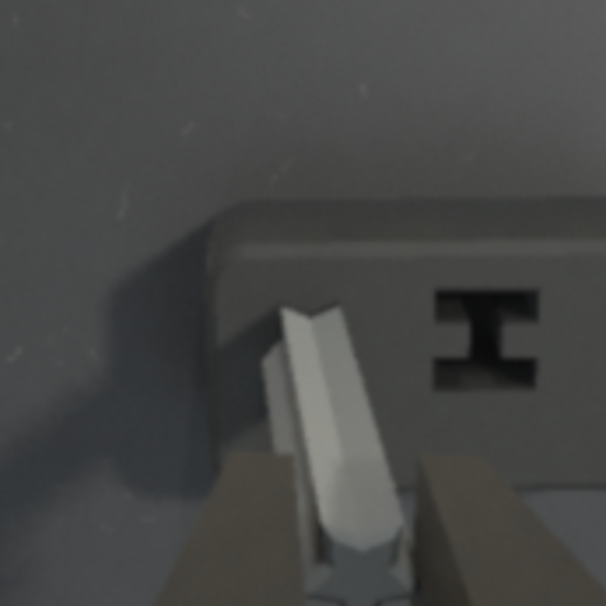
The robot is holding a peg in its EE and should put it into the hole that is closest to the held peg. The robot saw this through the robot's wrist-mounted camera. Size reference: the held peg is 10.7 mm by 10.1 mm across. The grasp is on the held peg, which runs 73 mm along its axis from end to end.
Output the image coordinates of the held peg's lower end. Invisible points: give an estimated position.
(309, 343)
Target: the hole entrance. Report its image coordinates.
(309, 342)
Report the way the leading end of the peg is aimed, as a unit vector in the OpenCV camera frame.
[-0.05, -0.38, 0.92]
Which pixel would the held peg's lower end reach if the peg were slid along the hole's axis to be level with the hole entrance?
(308, 342)
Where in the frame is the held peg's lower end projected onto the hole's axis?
(309, 343)
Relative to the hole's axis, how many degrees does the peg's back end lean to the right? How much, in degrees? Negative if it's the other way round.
2.1
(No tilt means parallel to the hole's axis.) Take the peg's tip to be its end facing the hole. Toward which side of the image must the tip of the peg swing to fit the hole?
Right
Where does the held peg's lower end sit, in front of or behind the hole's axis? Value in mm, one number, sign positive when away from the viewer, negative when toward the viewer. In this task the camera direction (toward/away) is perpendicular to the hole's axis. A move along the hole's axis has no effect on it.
0.0
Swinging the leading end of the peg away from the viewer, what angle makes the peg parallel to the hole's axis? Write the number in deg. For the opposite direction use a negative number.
-0.7
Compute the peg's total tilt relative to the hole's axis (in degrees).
2.2°
